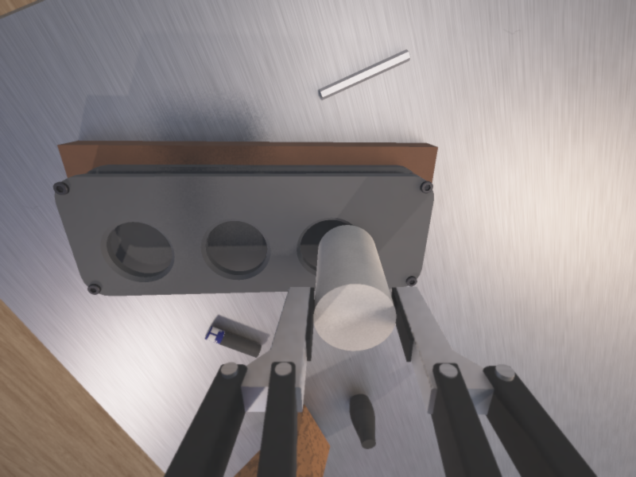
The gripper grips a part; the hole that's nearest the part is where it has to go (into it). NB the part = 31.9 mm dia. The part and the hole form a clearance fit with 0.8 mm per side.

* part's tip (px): (346, 251)
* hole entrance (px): (330, 249)
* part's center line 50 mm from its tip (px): (353, 306)
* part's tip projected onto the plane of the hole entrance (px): (346, 250)
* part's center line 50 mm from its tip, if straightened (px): (365, 306)
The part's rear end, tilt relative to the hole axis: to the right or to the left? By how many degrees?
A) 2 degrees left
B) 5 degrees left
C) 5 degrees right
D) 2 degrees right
B
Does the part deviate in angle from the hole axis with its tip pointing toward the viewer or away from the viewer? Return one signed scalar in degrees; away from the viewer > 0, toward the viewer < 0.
2
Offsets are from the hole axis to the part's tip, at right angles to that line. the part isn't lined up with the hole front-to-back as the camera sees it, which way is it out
back, away from the camera
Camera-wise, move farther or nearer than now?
Nearer
